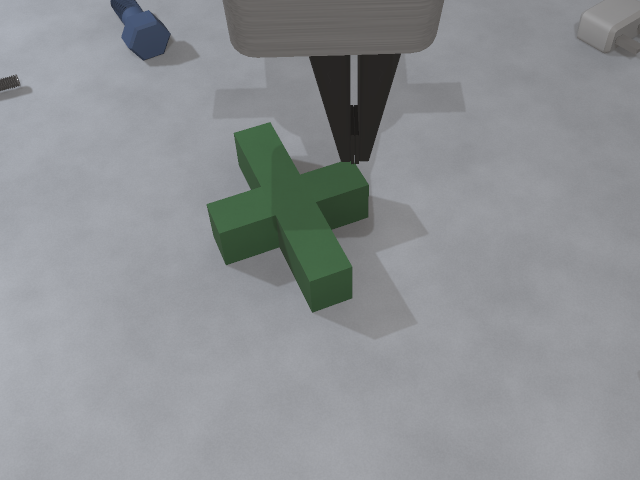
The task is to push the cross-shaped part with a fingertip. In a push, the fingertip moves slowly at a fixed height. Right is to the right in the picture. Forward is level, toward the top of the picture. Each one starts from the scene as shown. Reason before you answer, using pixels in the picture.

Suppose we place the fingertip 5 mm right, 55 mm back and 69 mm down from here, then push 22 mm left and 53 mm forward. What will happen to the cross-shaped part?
Center of mass: (289, 211)
Path: (369, 357) to (317, 259)
Looking along the push, its line passes 1 mm left of the center of mass.
That leaves almost no lever to turn it.
Answer: It slides along with almost no turn.

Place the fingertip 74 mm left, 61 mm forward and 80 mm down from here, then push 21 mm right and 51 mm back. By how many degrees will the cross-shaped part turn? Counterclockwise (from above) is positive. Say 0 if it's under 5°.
Center of mass: (289, 211)
Path: (212, 183) to (245, 257)
Looking along the push, its line passes 30 mm right of the center of mass.
Pushing on the right turns it counterclockwise.
Answer: 40

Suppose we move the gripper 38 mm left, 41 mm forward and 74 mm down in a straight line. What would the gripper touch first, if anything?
Path of the gripper's tip: (354, 148) to (276, 203)
Height above the table: 88 mm to 13 mm
After 80 mm, a finger hits the cross-shaped part at (284, 209).
Answer: The cross-shaped part

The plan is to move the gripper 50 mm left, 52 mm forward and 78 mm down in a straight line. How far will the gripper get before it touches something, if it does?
Path of the gripper's tip: (354, 148) to (255, 192)
Height above the table: 88 mm to 10 mm
After 87 mm, a finger hits the cross-shaped part at (270, 173).
Answer: About 87 mm

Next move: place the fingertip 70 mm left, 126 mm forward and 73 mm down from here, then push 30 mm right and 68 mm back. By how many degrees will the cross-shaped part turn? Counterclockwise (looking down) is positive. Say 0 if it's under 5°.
Center of mass: (289, 211)
Path: (226, 95) to (273, 178)
The line of the push goes through the center of mass.
That leaves almost no lever to turn it.
Answer: 0

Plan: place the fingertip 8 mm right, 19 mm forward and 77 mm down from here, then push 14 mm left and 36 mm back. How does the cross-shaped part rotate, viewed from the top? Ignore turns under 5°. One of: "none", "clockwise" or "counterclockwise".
Center of mass: (289, 211)
Path: (369, 237) to (342, 297)
Looking along the push, its line passes 43 mm left of the center of mass.
Pushing on the left turns it clockwise.
Answer: clockwise
